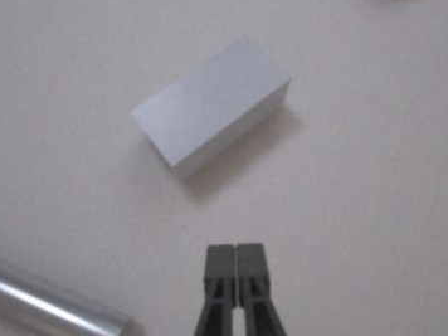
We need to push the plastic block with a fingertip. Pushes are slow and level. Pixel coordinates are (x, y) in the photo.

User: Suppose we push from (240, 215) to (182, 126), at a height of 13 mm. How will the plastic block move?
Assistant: It slides, and turns clockwise by about 30° (seen from above).
